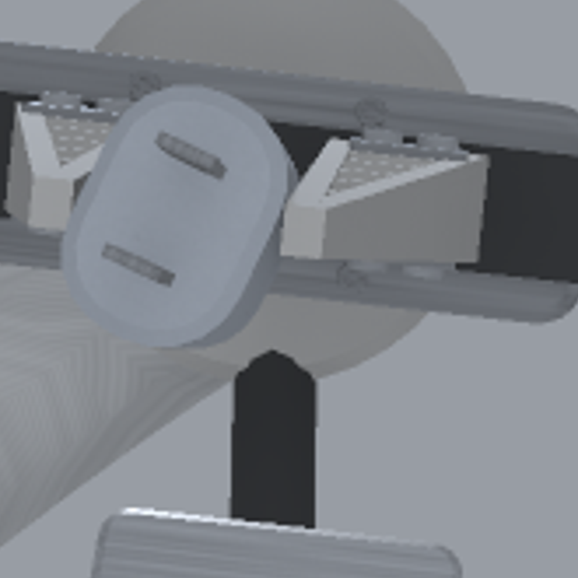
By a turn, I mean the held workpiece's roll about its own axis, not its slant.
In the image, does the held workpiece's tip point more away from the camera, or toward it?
Toward
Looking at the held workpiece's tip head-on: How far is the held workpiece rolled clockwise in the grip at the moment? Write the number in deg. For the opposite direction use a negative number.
19
